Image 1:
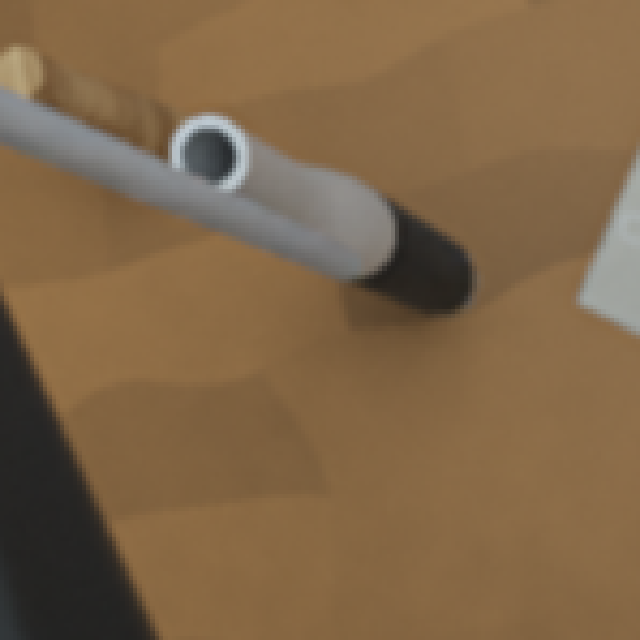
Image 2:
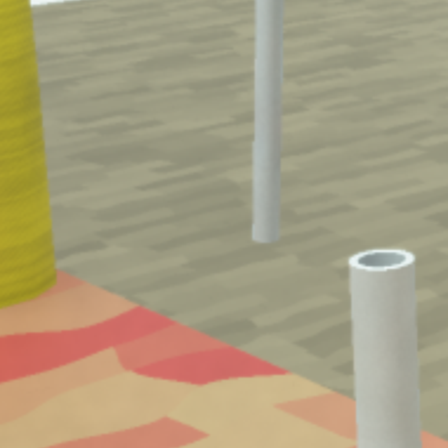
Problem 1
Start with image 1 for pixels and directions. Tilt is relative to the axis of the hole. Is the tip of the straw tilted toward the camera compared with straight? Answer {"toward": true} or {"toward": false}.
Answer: {"toward": true}
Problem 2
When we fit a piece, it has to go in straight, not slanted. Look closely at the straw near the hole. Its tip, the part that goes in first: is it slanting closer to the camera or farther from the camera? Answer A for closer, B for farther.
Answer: A
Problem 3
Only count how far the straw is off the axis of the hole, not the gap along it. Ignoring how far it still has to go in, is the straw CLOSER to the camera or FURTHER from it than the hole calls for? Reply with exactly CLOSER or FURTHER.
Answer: CLOSER
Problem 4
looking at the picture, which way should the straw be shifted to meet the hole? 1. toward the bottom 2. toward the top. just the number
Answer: 2
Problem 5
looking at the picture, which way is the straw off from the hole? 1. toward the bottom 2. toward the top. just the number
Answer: 1
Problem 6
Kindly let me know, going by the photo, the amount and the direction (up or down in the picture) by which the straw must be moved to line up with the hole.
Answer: Up, 4.8 mm
